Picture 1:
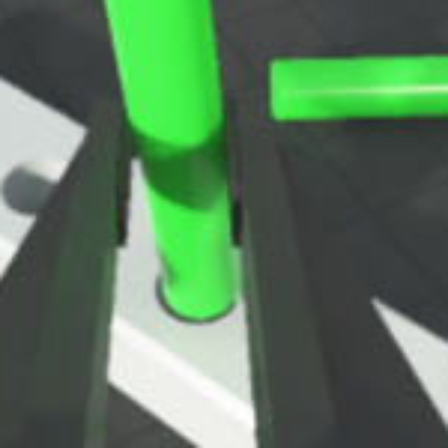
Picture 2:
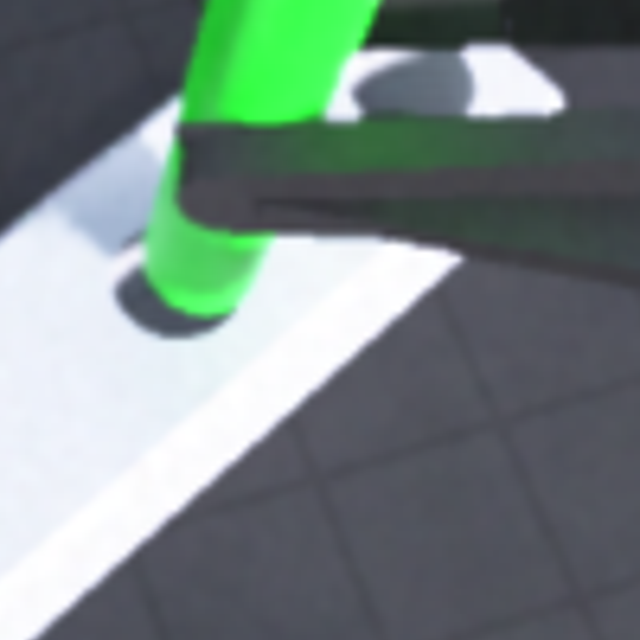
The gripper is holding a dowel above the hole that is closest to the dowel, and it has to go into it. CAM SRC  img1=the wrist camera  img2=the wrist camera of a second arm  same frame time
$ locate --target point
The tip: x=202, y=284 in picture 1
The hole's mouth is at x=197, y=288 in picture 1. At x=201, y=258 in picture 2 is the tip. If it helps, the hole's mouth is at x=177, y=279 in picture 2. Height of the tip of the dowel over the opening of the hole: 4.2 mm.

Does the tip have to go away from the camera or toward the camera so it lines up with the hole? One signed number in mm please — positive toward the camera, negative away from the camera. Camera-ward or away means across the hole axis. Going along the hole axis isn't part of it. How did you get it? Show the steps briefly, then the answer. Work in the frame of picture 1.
Picture 1: tip at x=202, y=284, hole at x=197, y=288
Picture 2: tip at x=201, y=258, hole at x=177, y=279
Let g be the gap along the axis, d the offset away from picture 1's camera, and s the offset to the right in picture 1
s ≈ 0.9 mm
In picture 1 it looks 0.6 mm out along the axis: 0.61 g + 0.79 d = 0.6
In picture 2 it looks 2.5 mm across the axis (right is positive): -0.99 d + 0.11 s = 2.5
Solving: g = 4.1 mm, d = -2.4 mm
Final answer: -2.4

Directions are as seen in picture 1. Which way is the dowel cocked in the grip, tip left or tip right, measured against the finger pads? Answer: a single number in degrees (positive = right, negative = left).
6

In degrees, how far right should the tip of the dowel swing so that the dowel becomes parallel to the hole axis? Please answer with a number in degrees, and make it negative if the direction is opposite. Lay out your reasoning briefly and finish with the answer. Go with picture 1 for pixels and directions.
Tip at x=202, y=284
50 mm back along its center line: x=173, y=99
If it were straight, that would be at x=206, y=73
The difference has a component of 32.0 px left
At about 6.72 px/mm, that's 32.0 / 6.72 = 4.8 mm
Its back end leans asin(4.8 / 50) = 6° that way, so its tip points right
Final answer: -6

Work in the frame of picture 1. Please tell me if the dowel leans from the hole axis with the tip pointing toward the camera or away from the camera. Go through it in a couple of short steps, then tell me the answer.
If it were straight, the dowel would be seen about 38° from end-on
It's seen about 32° from end-on
Its back end leans 38 - 32 = 6° toward the camera, so its tip points away from the camera
Final answer: away
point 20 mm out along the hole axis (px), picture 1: x=198, y=214
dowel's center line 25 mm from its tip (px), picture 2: x=233, y=164
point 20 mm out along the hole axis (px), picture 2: x=183, y=189
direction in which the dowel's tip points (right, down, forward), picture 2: [-0.10, 0.36, 0.93]
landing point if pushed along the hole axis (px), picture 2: x=199, y=276
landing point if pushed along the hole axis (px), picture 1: x=202, y=299

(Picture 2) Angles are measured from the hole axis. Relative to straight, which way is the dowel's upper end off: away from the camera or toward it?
Its upper end is off toward the camera.

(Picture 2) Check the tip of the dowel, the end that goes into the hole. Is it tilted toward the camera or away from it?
Away from it
